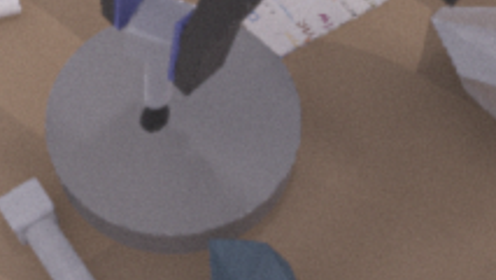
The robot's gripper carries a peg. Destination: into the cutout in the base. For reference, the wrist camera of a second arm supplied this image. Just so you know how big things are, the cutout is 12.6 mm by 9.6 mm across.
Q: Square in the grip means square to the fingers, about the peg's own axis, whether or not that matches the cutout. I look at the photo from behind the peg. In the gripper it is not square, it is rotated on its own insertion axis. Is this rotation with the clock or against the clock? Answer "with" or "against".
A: against

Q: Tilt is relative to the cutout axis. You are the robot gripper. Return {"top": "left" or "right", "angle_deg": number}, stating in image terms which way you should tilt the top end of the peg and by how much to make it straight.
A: {"top": "left", "angle_deg": 4.2}

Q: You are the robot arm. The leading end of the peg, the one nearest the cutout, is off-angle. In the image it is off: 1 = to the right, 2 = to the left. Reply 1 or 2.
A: 2

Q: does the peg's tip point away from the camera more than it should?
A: yes

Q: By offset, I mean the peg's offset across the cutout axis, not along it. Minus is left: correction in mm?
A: -1.5 mm

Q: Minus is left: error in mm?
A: 1.5 mm

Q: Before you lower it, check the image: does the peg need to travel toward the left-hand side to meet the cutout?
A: Yes
